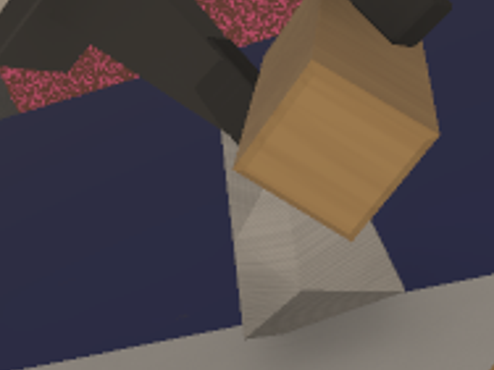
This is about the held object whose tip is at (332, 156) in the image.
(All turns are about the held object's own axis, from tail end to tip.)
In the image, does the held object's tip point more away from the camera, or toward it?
toward

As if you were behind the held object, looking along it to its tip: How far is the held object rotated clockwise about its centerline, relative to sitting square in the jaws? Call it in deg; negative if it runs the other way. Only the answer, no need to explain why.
+7.9

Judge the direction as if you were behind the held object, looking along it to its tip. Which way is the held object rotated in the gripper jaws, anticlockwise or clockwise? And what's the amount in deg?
clockwise, 7.9 deg
